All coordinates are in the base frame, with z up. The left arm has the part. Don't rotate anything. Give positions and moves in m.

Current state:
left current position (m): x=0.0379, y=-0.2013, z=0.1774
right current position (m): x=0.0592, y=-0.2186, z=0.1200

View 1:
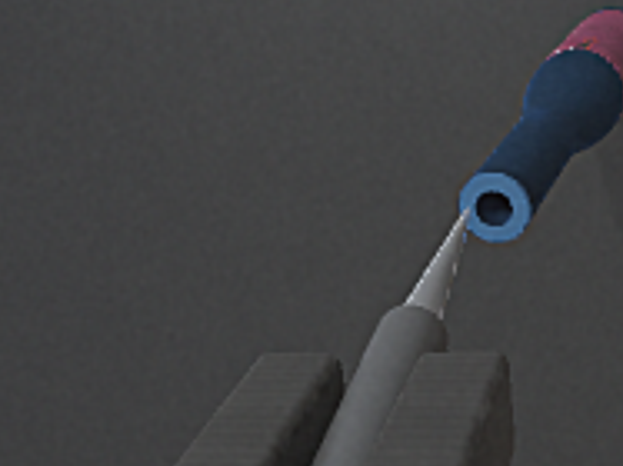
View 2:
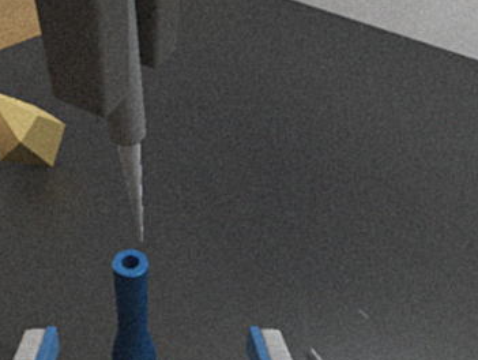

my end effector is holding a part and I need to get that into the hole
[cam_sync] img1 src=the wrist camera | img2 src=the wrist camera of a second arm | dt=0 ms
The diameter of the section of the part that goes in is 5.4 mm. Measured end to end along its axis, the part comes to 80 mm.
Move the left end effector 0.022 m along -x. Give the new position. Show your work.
Now at x=0.0379, y=-0.2013, z=0.1774
Move by x=-0.0220, y=0.0000, z=0.0000
x: 0.0379 - 0.0220 = 0.0159
y: -0.2013 + 0.0000 = -0.2013
z: 0.1774 + 0.0000 = 0.1774
=> x=0.0159, y=-0.2013, z=0.1774
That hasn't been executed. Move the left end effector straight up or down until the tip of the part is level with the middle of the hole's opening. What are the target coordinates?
x=0.0379, y=-0.2013, z=0.1655
